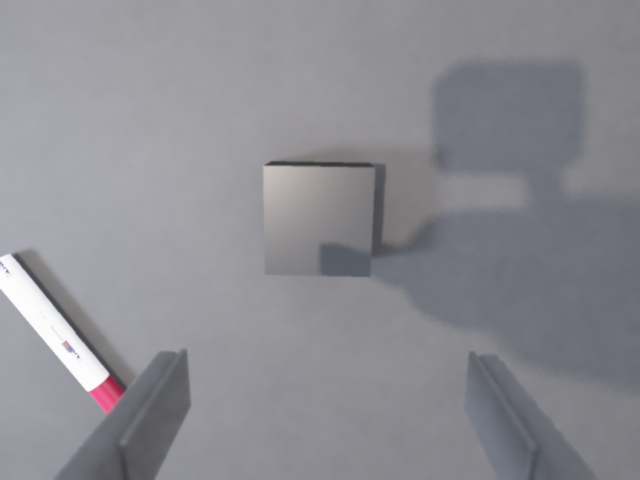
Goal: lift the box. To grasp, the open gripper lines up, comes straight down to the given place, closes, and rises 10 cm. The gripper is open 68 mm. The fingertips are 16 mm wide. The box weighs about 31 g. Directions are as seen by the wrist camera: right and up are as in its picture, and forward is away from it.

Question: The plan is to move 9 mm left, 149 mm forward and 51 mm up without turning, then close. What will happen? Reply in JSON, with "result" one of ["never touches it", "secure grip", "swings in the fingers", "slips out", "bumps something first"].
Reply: {"result": "bumps something first"}
